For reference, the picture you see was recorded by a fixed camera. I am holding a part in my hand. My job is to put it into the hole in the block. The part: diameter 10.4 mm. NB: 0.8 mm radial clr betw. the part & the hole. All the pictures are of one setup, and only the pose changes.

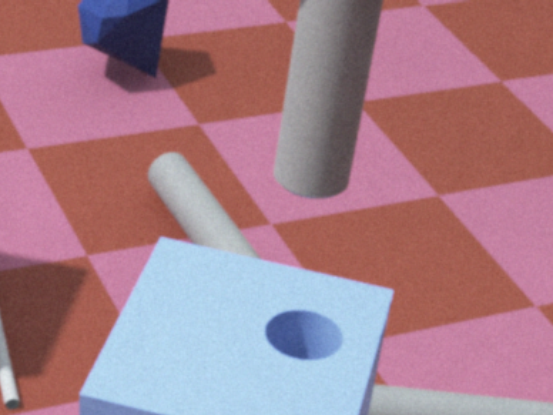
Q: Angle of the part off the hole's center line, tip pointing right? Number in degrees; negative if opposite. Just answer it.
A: -1

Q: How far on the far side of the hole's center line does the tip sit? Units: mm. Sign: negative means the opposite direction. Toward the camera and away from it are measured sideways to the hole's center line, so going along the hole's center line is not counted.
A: -4.3
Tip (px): (310,182)
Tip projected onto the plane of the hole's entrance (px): (285,350)
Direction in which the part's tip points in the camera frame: [-0.12, 0.80, 0.58]

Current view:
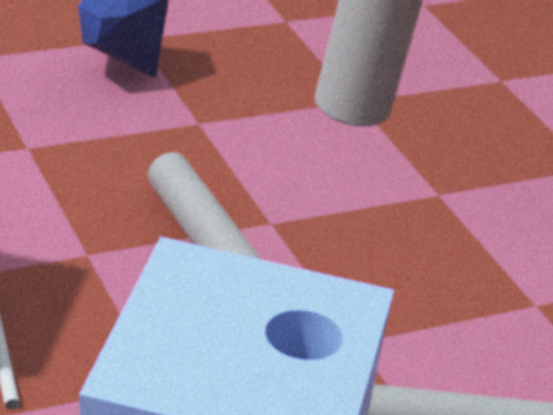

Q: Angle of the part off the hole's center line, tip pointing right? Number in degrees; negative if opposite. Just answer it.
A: -5

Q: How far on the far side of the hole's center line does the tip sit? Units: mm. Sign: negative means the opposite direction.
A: -0.8
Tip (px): (351,109)
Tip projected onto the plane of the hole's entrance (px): (313,339)
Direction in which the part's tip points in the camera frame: [-0.19, 0.78, 0.60]

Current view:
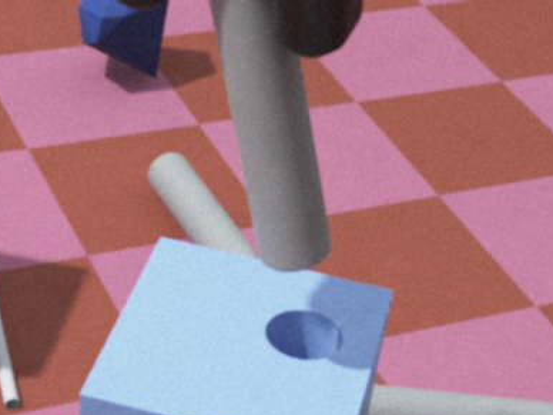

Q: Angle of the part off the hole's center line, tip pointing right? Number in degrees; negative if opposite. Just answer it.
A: 17

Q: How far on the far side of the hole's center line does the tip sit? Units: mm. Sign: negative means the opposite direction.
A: -4.0
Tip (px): (296,256)
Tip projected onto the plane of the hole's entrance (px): (283,348)
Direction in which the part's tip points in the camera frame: [0.18, 0.83, 0.52]

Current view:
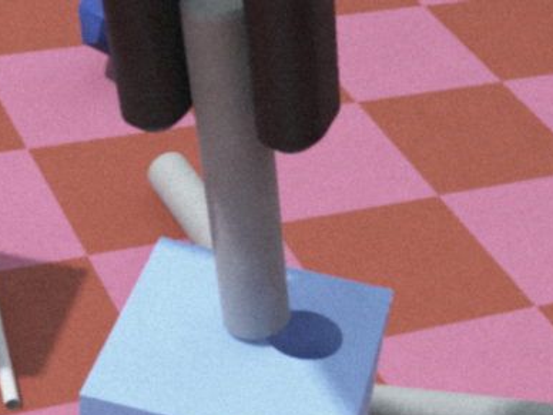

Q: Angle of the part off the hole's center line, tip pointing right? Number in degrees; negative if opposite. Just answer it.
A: 11

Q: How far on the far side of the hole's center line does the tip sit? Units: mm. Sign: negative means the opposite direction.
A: 0.6
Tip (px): (256,320)
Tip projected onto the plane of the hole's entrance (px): (255,325)
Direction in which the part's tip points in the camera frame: [0.09, 0.74, 0.67]
